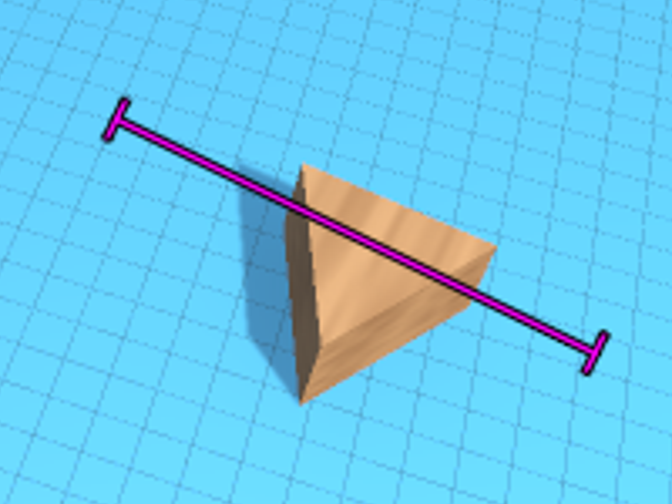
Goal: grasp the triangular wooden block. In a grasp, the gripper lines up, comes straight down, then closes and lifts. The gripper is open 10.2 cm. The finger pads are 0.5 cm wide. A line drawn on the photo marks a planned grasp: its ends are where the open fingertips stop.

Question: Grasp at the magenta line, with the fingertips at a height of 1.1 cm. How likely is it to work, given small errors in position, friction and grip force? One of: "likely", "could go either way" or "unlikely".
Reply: likely
